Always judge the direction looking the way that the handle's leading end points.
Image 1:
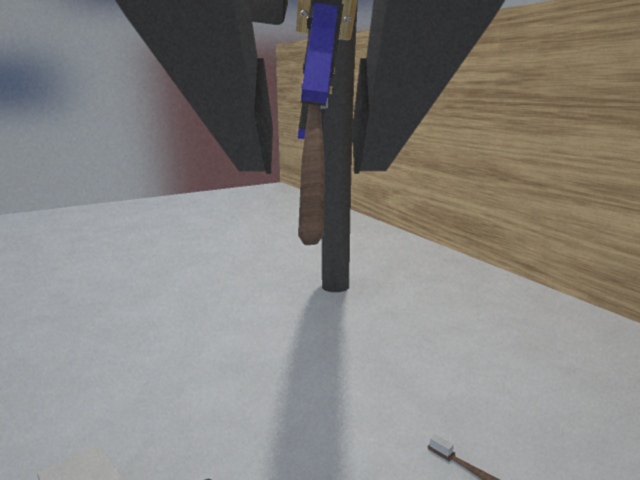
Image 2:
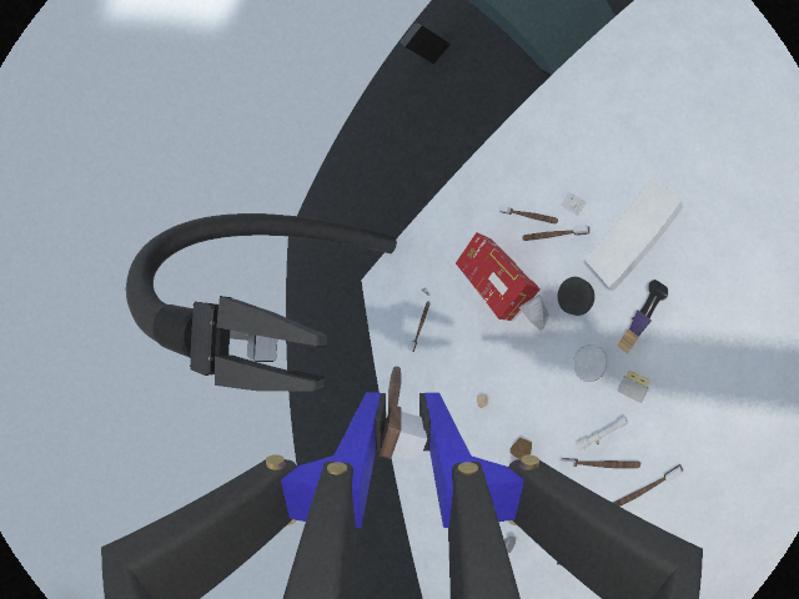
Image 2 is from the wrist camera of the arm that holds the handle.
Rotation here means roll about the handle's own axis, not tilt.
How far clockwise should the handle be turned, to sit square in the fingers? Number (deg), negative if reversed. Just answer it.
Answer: -17
